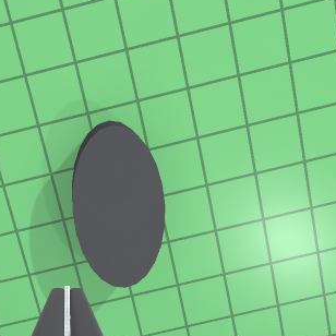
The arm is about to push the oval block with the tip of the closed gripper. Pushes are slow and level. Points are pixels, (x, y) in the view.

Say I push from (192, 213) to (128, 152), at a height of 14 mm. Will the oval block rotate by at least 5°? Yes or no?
Yes
